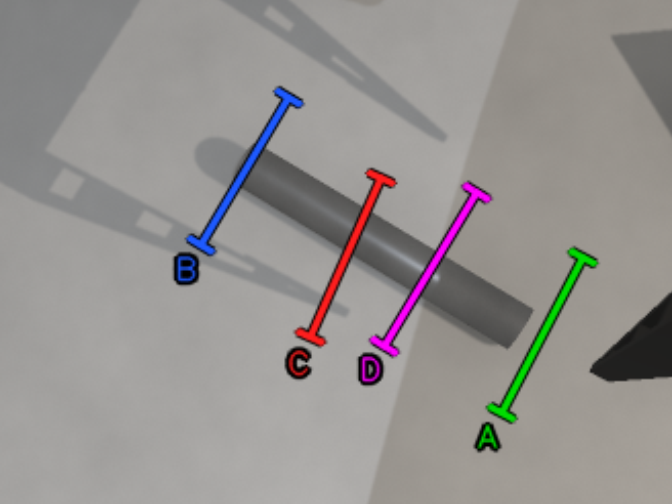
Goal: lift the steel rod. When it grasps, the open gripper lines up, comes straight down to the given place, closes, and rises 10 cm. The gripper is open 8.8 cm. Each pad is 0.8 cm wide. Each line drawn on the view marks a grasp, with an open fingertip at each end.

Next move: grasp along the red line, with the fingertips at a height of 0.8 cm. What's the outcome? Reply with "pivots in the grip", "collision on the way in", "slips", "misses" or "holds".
holds
